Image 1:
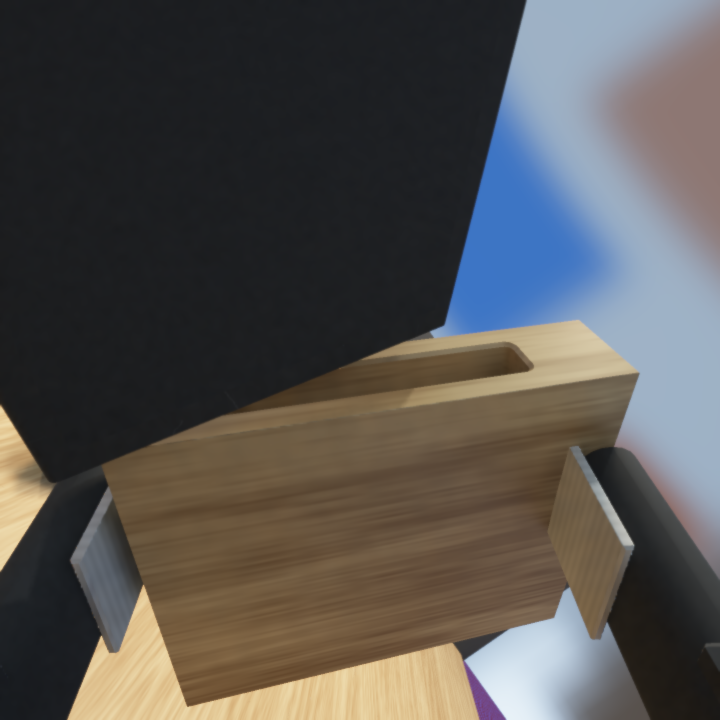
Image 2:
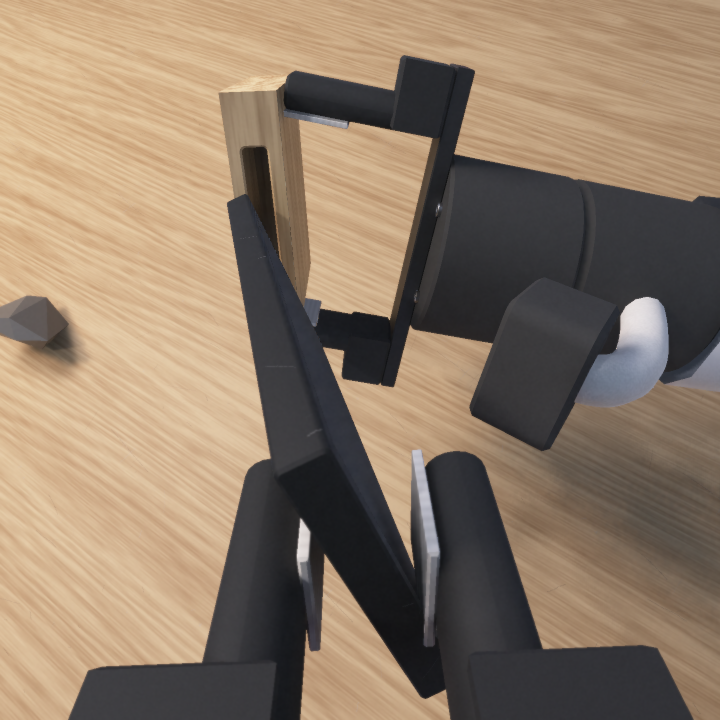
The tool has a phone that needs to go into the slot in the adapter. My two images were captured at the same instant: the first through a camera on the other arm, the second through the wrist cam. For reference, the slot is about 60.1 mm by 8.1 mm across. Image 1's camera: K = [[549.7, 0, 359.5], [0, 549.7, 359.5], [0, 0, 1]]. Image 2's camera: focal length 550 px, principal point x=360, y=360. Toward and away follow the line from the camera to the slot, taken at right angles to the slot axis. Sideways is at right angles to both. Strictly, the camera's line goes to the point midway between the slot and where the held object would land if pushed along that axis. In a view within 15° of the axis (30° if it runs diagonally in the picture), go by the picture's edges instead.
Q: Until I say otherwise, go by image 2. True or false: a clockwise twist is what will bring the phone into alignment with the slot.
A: True
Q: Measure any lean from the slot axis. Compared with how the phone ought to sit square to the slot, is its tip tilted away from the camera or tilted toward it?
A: Away from the camera
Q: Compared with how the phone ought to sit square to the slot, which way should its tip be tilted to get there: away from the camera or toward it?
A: Toward it
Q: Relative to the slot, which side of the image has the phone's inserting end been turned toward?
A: Left
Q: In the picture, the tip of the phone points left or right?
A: left
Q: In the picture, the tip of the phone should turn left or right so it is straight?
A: right
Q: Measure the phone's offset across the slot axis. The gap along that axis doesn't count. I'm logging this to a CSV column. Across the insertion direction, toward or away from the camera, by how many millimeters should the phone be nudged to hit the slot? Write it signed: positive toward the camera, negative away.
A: 9.4
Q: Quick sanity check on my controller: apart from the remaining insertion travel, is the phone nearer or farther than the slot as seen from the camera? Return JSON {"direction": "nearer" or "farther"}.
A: {"direction": "farther"}
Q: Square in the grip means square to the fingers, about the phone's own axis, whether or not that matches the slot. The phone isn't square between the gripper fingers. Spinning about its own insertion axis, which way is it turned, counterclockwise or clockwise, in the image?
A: counterclockwise
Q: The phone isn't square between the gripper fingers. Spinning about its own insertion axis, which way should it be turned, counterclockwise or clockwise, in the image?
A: clockwise
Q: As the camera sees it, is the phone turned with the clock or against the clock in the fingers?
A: against
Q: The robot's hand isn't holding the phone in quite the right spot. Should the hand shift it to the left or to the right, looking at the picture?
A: It should shift it to the left.
